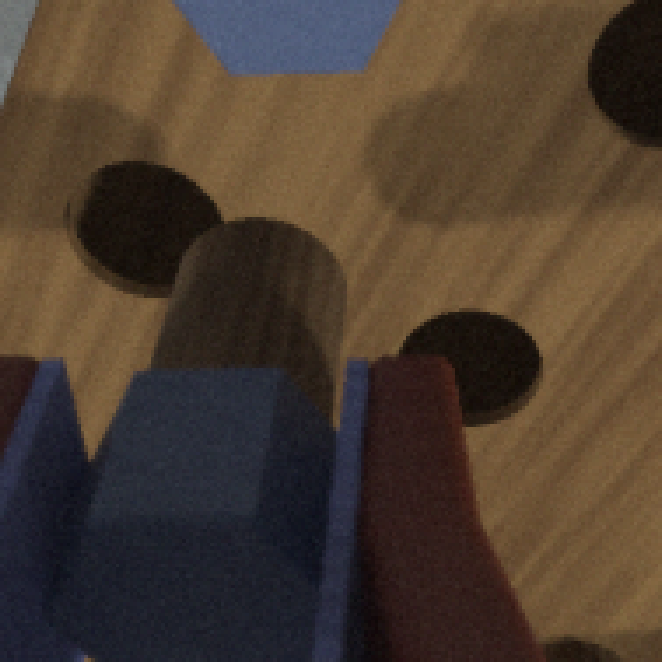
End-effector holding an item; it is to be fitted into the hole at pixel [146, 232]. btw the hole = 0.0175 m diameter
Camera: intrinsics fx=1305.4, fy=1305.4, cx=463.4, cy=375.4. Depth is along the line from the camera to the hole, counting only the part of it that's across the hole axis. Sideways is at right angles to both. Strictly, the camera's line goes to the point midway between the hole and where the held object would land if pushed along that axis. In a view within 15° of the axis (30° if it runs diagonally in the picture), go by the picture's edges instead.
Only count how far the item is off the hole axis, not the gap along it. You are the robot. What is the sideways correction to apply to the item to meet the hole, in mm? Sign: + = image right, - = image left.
-12.8 mm
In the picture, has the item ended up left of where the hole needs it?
No
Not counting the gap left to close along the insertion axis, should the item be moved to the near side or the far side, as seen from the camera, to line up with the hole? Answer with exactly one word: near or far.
far
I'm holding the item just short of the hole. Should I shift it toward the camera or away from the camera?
I should shift it away from the camera.
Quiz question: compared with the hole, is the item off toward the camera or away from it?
Toward it
